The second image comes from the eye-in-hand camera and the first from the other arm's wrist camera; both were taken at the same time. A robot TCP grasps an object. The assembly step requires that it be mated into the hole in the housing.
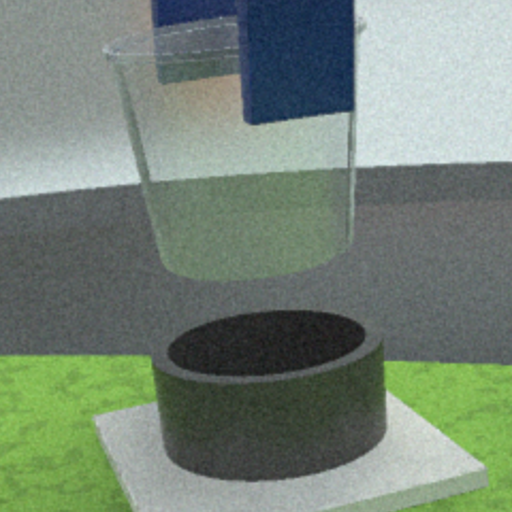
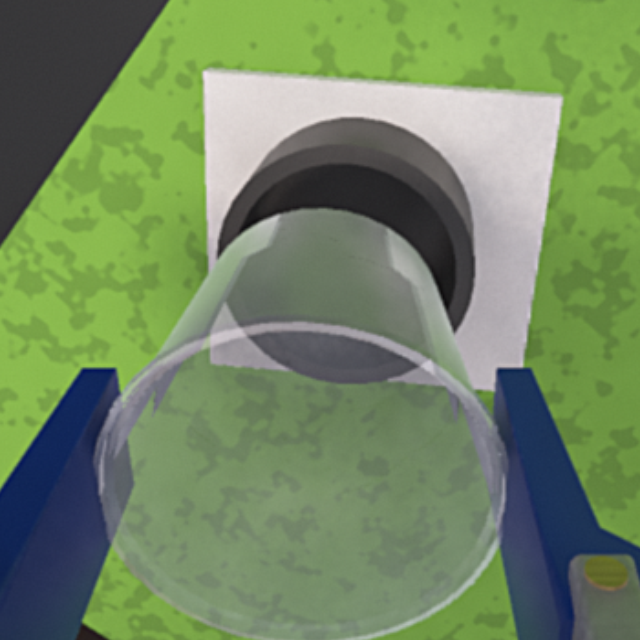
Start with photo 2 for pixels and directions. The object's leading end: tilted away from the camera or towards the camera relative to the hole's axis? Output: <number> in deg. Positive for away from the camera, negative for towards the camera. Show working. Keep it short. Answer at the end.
If it were straight, the object would be seen about 28° from end-on
It's seen about 30° from end-on
Its back end leans 30 - 28 = 2° away from the camera, so its leading end points towards the camera
Answer: -2
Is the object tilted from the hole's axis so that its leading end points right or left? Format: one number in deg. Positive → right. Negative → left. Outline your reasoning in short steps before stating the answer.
Leading end at [322, 318]
50 mm back along its center line: [304, 483]
If it were straight, that would be at [274, 465]
The difference has a component of 33.6 px right
At about 6.64 px/mm, that's 33.6 / 6.64 = 5.1 mm
Its back end leans asin(5.1 / 50) = 6° that way, so its leading end points left
Answer: -6
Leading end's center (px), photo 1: [256, 244]
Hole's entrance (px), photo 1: [266, 340]
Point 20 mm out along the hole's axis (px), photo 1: [259, 264]
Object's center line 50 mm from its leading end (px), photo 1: [235, 47]
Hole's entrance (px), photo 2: [344, 272]
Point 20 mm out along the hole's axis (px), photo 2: [332, 309]
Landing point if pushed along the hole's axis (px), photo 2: [337, 270]
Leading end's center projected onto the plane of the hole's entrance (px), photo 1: [265, 338]
